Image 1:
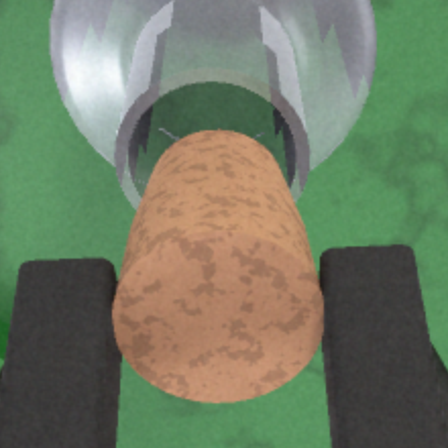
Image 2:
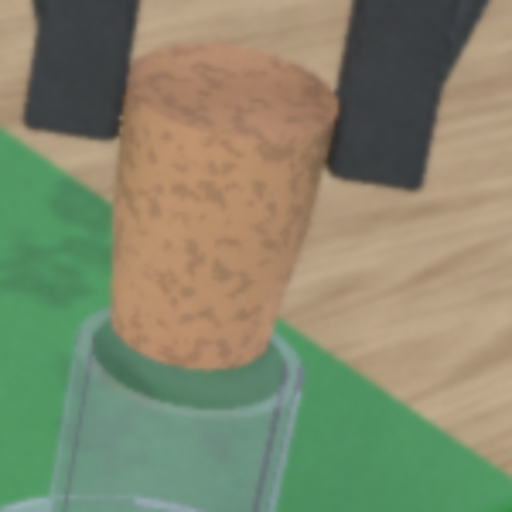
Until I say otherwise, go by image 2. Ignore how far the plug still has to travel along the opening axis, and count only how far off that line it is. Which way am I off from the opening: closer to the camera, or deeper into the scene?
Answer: Deeper into the scene.
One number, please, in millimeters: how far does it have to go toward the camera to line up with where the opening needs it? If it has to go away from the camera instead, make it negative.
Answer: +3.4 mm
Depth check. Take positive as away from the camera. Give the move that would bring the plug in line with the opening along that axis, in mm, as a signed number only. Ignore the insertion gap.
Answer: -3.4
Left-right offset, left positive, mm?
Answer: 0.6 mm
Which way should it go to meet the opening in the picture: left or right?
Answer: Right
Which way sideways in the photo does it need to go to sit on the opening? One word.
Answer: right
